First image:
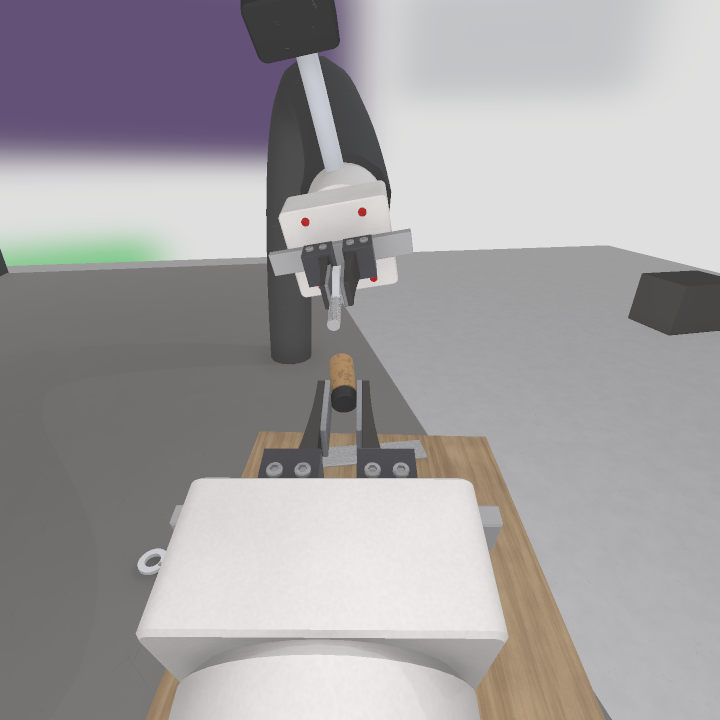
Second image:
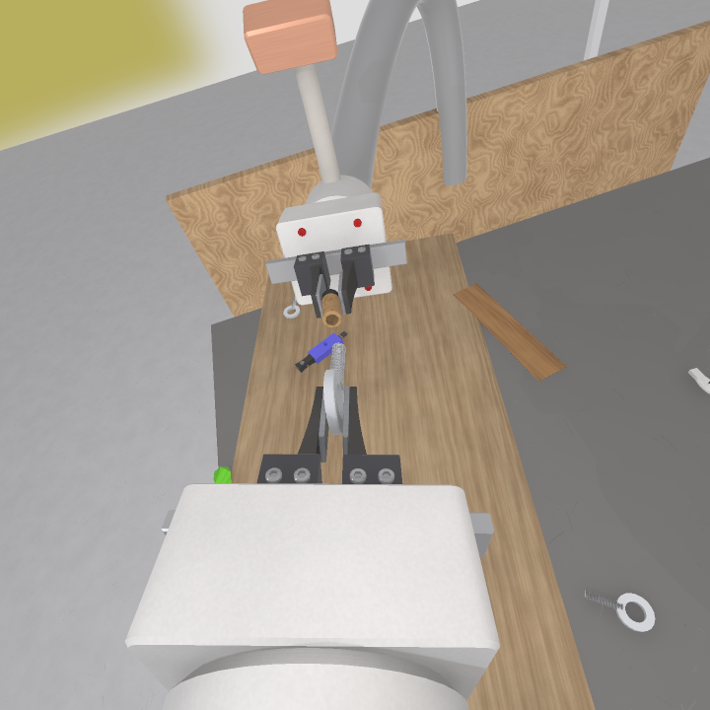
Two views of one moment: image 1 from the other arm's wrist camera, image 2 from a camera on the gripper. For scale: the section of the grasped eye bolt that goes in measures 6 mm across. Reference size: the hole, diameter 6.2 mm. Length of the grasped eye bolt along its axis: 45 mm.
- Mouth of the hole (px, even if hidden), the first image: [341, 362]
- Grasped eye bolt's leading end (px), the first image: [333, 325]
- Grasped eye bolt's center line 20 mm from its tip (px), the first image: [335, 303]
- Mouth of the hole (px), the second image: [332, 319]
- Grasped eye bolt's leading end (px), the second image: [338, 347]
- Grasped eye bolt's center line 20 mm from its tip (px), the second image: [336, 378]
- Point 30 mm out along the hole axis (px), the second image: [334, 356]
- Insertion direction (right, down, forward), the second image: [-0.08, -0.58, 0.81]
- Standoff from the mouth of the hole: 25.1 mm
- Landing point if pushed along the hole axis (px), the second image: [336, 318]
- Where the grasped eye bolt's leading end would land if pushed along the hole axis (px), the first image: [335, 361]

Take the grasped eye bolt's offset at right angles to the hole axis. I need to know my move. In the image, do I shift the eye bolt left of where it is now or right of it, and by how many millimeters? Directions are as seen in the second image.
Left of it, 2.2 mm

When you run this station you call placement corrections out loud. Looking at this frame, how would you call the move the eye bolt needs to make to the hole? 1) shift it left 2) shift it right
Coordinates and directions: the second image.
1

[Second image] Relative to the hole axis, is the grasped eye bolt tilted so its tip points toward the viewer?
Yes

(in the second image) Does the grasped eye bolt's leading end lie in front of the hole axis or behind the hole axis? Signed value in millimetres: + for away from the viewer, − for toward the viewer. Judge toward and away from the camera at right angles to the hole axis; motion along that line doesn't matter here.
-0.8

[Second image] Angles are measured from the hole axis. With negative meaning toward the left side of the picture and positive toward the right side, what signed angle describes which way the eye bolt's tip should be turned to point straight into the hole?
-4.9°
